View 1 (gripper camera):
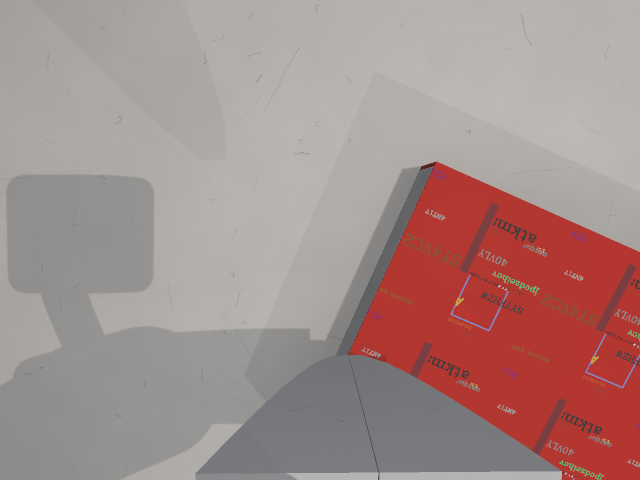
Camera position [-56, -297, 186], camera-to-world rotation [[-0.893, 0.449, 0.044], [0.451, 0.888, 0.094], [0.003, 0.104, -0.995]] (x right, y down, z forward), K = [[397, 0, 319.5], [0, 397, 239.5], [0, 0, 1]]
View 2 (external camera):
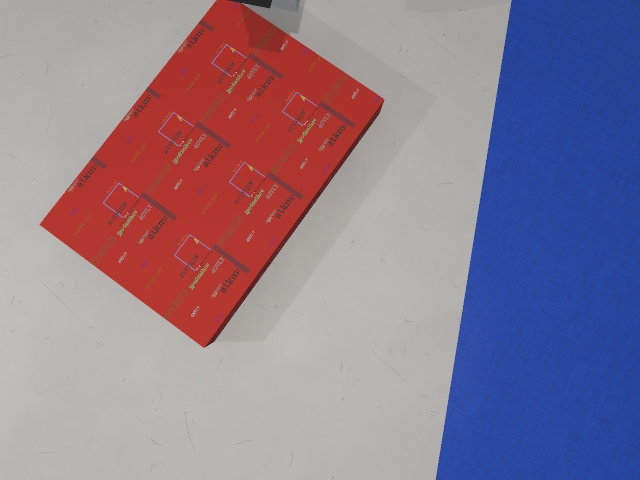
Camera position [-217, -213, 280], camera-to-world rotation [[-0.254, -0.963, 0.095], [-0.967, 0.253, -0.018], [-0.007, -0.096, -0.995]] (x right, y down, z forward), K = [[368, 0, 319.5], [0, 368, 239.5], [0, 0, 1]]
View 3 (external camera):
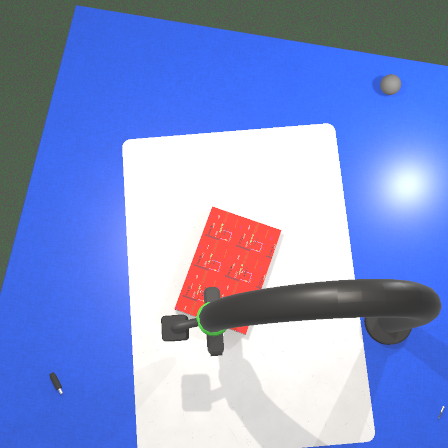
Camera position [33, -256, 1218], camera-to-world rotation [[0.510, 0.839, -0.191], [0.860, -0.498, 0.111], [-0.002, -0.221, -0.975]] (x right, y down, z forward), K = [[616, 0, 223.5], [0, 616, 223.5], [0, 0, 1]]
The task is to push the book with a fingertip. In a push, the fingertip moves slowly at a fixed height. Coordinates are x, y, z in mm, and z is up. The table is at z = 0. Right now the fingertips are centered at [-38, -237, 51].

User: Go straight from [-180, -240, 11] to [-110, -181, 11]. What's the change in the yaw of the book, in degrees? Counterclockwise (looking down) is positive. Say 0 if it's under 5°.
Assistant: 22
